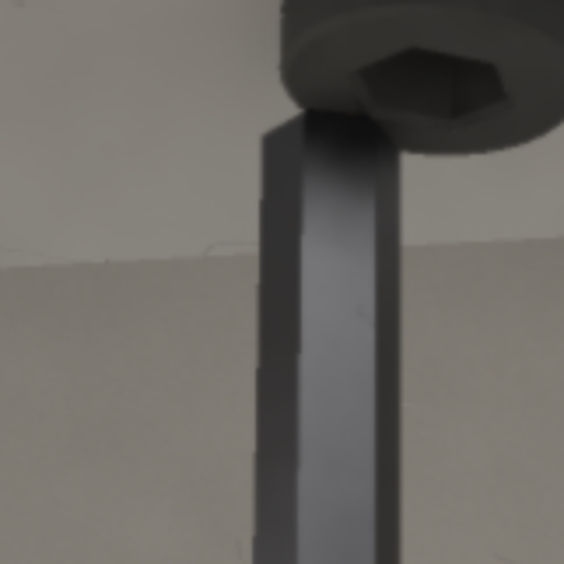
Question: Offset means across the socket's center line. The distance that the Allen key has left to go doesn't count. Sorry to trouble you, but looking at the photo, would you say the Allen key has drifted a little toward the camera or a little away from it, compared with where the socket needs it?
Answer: away

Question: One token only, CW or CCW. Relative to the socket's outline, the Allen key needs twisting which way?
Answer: CW

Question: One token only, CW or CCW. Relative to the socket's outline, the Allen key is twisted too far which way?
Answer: CCW

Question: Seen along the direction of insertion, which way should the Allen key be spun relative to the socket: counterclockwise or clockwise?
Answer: It should be spun clockwise.

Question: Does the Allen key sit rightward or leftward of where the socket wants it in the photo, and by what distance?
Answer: Leftward, 5.4 mm

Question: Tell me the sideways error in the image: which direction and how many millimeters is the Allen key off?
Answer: Left, 5.4 mm

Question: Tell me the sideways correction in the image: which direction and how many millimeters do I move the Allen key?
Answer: Right, 5.4 mm
